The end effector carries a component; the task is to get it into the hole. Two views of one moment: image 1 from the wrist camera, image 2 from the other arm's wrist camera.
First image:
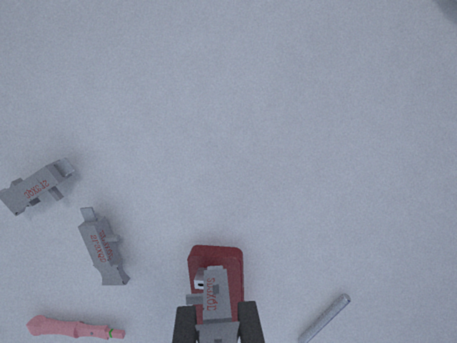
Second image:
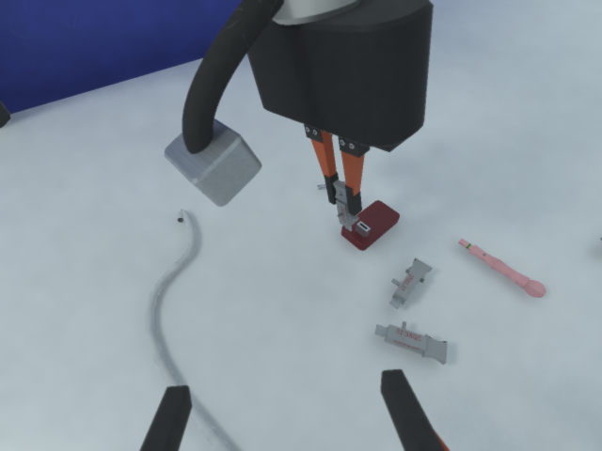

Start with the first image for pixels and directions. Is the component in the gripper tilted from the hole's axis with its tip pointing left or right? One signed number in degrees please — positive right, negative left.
-11
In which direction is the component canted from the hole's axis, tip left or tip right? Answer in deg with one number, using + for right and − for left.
-11
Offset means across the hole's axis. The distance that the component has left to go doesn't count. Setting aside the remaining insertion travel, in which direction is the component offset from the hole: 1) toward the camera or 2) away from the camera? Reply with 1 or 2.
1
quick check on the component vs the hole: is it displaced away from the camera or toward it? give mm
toward the camera, 15 mm
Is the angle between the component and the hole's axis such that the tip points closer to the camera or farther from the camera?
farther
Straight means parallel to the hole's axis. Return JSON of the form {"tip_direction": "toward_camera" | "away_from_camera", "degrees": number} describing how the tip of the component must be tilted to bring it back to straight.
{"tip_direction": "toward_camera", "degrees": 9}
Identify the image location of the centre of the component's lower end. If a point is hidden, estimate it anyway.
(215, 267)
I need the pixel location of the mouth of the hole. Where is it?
(205, 285)
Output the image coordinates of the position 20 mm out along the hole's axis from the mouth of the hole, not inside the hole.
(195, 319)
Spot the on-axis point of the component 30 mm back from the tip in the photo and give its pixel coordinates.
(217, 317)
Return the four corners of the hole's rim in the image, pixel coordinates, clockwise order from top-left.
(197, 283), (213, 284), (213, 287), (197, 286)
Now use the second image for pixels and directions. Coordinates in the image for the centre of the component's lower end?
(348, 229)
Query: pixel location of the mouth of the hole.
(363, 226)
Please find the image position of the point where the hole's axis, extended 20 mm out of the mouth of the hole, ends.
(367, 211)
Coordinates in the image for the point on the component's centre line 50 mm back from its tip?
(342, 185)
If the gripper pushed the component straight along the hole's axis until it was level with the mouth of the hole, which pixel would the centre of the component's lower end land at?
(348, 230)
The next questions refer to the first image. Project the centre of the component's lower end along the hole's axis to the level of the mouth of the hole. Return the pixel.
(215, 264)
